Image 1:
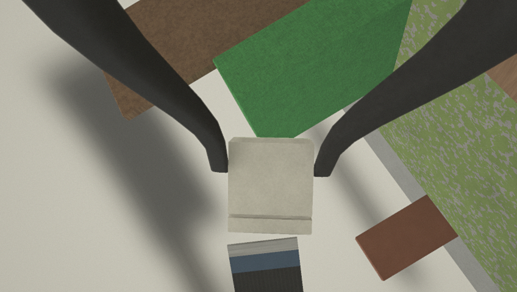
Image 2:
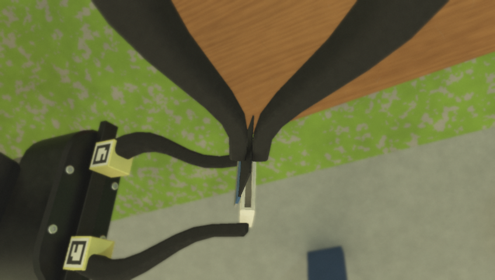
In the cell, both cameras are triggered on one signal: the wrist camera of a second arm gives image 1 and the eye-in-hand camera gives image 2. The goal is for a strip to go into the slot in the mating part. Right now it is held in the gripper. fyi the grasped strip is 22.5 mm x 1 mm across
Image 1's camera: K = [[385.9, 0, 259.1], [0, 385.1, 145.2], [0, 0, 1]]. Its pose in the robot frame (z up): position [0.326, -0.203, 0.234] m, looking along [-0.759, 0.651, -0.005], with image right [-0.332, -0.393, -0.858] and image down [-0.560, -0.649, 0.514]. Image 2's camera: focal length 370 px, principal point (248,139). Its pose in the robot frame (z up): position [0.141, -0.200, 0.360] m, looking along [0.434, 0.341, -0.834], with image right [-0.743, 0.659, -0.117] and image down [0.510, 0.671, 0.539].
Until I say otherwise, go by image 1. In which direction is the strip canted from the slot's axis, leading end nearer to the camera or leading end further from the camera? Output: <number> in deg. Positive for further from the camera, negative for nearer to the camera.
-9
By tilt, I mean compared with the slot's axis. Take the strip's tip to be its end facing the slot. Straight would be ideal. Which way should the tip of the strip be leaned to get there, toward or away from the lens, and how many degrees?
Away from the lens, 9°
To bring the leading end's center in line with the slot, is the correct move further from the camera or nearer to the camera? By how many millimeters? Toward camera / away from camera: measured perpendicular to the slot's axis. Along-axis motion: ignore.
further, 4.5 mm
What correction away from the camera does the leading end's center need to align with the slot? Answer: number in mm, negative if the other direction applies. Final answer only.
4.5
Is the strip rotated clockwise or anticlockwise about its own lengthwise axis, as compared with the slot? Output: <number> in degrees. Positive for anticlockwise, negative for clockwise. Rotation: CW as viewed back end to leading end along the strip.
-2
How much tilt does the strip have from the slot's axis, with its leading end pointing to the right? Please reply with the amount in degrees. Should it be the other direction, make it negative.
-8
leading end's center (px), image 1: (261,241)
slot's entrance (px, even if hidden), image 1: (269,231)
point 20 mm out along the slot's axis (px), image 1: (268,288)
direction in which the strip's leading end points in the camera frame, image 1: [-0.13, -0.96, -0.25]
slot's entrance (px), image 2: (248,177)
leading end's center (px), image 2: (237,180)
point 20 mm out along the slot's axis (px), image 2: (250,158)
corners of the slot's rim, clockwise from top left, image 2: (246,149), (252,149), (250,207), (244,206)
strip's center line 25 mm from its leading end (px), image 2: (249,148)
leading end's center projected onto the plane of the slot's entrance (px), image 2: (237,182)
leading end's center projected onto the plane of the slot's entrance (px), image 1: (262,235)
